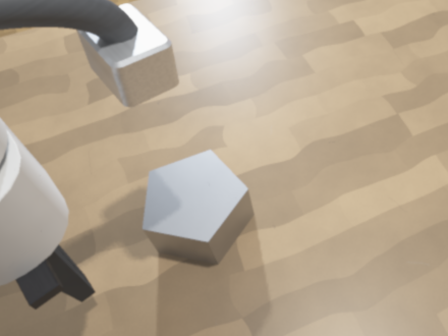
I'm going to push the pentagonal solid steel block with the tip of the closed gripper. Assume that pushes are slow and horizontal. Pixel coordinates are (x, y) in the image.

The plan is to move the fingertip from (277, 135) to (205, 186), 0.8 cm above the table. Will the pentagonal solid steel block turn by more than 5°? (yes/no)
yes
